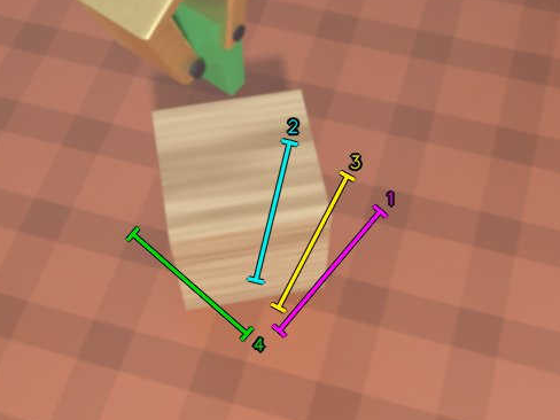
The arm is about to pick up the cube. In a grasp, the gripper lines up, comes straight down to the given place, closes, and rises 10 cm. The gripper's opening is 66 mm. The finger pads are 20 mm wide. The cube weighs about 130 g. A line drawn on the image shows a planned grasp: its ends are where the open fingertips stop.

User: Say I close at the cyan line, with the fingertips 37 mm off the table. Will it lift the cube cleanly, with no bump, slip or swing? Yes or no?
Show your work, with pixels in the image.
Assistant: Open fingertips: (255, 280) and (289, 142)
Way in: a finger hits the cube at (265, 104).
Answer: No
